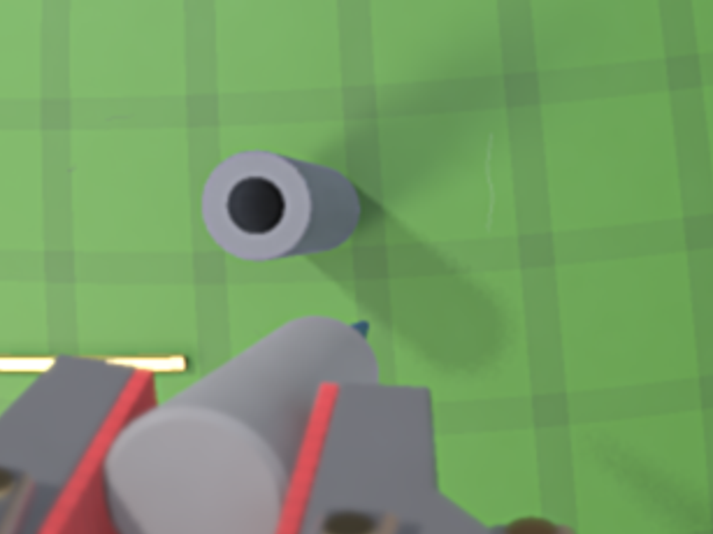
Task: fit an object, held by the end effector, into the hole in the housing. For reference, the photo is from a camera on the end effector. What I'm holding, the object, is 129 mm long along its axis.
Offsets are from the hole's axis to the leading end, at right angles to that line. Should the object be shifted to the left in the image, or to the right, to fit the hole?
It should be shifted to the left.
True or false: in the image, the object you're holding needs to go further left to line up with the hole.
True
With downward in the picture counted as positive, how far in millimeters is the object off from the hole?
+24.0 mm
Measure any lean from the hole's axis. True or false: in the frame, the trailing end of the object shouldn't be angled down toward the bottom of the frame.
True
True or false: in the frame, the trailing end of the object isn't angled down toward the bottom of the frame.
False
